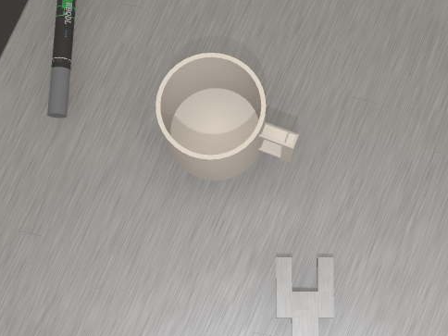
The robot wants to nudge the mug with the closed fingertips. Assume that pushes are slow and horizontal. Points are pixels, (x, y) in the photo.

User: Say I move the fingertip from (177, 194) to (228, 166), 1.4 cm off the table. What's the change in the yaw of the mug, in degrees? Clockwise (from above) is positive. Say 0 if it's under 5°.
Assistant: -19
